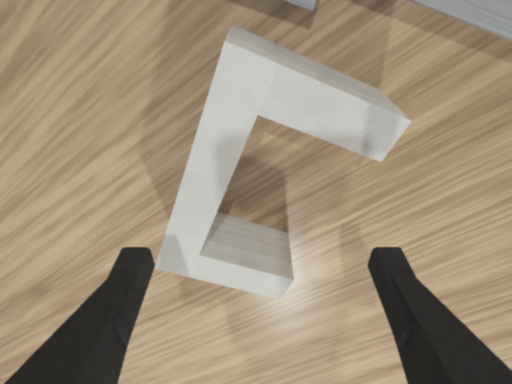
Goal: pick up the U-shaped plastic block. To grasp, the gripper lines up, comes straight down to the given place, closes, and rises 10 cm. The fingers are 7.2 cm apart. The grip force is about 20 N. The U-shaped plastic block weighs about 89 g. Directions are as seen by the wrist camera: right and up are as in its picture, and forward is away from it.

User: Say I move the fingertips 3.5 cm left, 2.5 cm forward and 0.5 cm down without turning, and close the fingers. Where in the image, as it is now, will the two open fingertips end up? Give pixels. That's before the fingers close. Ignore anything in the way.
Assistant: (88, 255) and (261, 255)

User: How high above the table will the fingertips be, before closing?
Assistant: 3.6 cm

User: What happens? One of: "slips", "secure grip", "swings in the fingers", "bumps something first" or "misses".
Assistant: misses

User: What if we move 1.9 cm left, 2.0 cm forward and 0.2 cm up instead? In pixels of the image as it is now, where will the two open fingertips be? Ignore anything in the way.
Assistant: (123, 241) and (303, 241)
